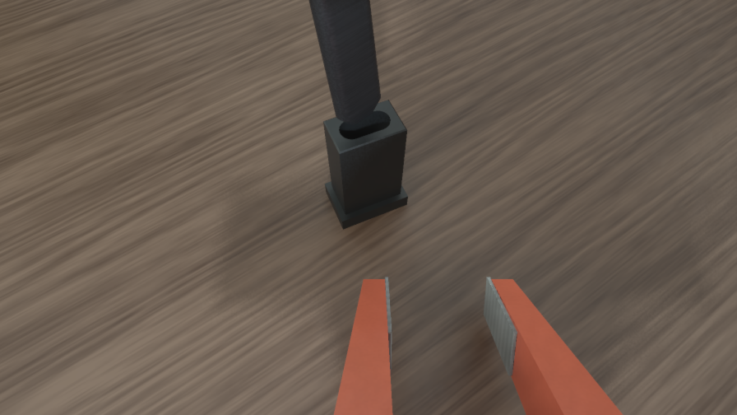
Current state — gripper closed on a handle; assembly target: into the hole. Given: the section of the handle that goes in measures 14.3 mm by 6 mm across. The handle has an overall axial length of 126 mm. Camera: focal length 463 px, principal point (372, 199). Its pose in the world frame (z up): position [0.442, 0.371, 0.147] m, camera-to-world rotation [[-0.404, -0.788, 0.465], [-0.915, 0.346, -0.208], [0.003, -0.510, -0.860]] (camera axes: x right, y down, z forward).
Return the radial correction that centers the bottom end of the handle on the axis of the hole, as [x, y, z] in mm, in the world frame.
[0.5, -1.6, 0.0]

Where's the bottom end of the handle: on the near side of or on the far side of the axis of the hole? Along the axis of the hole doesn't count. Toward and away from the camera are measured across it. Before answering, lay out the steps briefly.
Bottom at (360, 115), hole at (364, 124)
Gap along the axis ≈ 5.4 mm
Pushed straight in, it lands at (360, 127)
Its miss has a component of 2.8 px to the near side
Scale that way ≈ 2.68 px/mm
Offset = 2.8 / 2.68 = 1.0 mm
=> near side

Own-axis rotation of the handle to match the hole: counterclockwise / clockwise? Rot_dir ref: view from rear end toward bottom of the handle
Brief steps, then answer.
Across its bottom, its midline runs from (348, 123) to (371, 107)
Matched to the hole, that would run from (346, 120) to (373, 110)
So it's rolled about 16° counterclockwise
=> clockwise

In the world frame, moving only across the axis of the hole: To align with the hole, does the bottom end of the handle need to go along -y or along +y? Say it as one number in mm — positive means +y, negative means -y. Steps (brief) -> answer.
Move right ≈ 1.3 mm, along [-0.38, -0.93, 0.00]
Move to the far side ≈ 1.1 mm, along [0.93, -0.38, 0.00]
y: 1.3 × -0.93 + 1.1 × -0.38 = -1.6 mm
=> -1.6

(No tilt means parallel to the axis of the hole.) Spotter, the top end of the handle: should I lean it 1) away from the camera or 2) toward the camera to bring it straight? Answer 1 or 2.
2

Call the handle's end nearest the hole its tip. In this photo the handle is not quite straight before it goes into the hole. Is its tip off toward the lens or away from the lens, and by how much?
Toward the lens, 4°

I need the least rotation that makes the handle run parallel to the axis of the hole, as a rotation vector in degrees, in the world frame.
[4, -6, 0]

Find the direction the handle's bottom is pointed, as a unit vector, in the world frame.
[-0.10, -0.07, -0.99]
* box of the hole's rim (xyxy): [339, 110, 390, 139]
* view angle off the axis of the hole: 40°
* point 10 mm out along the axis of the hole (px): (364, 101)
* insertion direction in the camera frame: [0.00, 0.51, 0.86]
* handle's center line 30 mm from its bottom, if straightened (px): (357, 26)
